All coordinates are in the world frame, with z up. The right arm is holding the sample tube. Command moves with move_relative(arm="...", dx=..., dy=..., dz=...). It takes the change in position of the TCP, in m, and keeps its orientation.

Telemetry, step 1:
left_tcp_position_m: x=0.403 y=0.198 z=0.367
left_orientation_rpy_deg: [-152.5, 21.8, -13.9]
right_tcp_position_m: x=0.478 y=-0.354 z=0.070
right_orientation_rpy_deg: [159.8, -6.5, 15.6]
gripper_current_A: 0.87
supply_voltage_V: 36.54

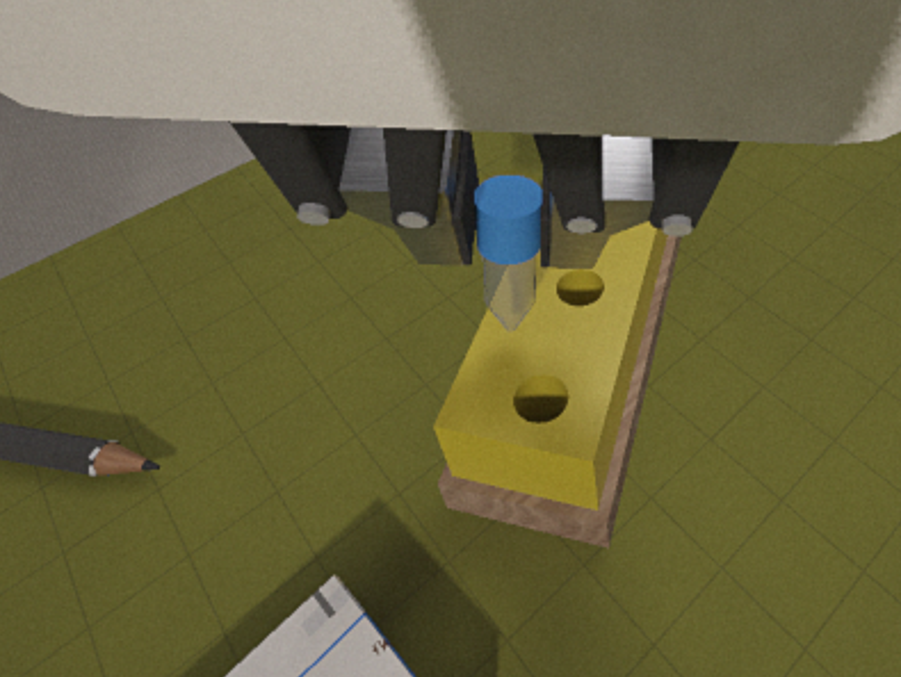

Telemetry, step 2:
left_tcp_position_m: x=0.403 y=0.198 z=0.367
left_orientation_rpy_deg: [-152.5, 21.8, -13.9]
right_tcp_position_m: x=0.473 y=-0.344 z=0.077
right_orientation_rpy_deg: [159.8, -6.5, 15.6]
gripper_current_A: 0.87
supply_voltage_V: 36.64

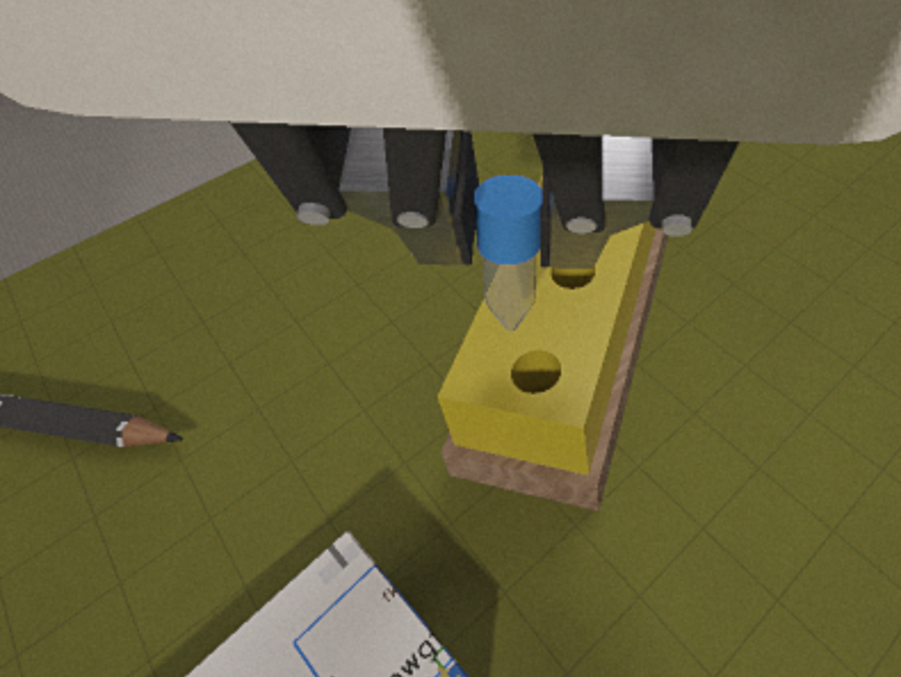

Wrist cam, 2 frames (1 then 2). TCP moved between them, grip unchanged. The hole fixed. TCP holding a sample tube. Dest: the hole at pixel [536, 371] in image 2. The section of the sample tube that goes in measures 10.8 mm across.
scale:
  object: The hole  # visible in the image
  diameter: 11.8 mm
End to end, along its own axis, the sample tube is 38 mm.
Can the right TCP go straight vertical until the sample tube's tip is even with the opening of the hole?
move_relative(arm="right", dx=0.000, dy=0.000, dz=-0.014)

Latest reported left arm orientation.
[-152.5, 21.8, -13.9]
